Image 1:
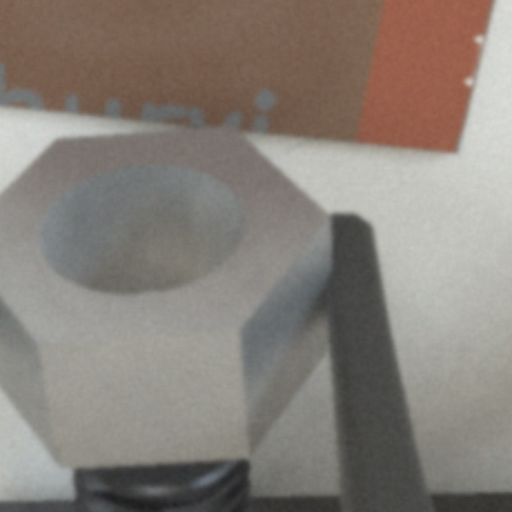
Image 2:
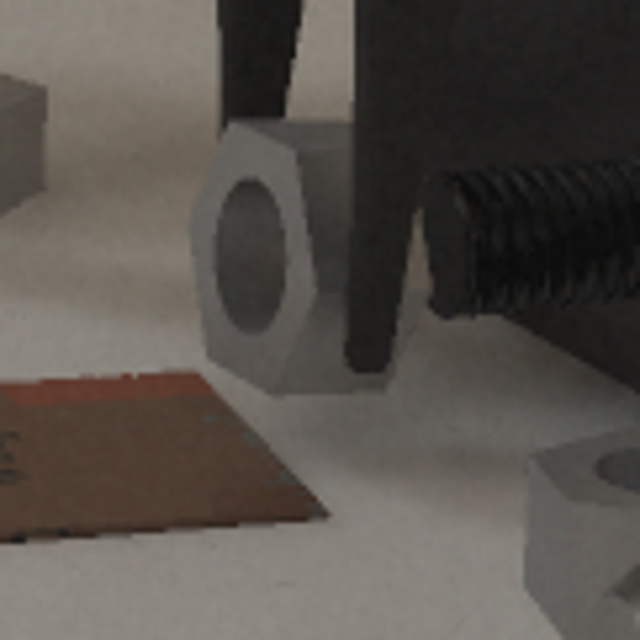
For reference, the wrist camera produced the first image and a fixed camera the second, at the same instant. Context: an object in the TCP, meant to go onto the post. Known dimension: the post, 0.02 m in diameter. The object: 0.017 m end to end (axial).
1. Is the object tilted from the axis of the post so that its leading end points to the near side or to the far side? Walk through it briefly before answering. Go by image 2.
Leading end at x=365, y=254
10 mm back along its center line: x=297, y=255
If it were straight, that would be at x=295, y=261
The difference has a component of 2.3 px to the near side
At about 3.12 px/mm, that's 2.3 / 3.12 = 0.7 mm
Its back end leans asin(0.7 / 10) = 4° that way, so its leading end points to the far side
Final answer: Far side

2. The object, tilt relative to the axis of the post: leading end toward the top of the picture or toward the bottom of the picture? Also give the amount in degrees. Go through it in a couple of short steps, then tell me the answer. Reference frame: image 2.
Leading end at x=365, y=254
10 mm back along its center line: x=297, y=255
If it were straight, that would be at x=295, y=261
The difference has a component of 5.2 px toward the top of the picture
At about 7.75 px/mm, that's 5.2 / 7.75 = 0.7 mm
Its back end leans asin(0.7 / 10) = 4° that way, so its leading end points toward the bottom of the picture
Final answer: Down, 4 degrees

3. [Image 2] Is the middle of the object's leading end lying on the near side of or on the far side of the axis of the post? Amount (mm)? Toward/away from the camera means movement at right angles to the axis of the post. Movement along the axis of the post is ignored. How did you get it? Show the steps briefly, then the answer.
Image 2: leading end at x=365, y=254, post at x=436, y=247
Image 1: leading end at x=157, y=354, post at x=159, y=431
Let g be the gap along the axis, d the offset away from image 2's camera, and s the offset downward in image 2
s ≈ 0.0 mm
In image 2 it looks 9.5 mm out along the axis: 0.9 g + 0.43 d = 9.5
In image 1 it looks 0.2 mm across the axis (right is positive): 0.97 d - 0.24 s = 0.2
Solving: g = 10.5 mm, d = 0.2 mm
Final answer: Far side, 0.2 mm
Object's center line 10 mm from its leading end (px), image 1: x=148, y=281
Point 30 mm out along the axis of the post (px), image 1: x=148, y=195
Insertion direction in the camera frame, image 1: [0.02, 0.80, 0.60]
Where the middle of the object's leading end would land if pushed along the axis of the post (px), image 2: x=436, y=247
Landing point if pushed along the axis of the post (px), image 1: x=161, y=430
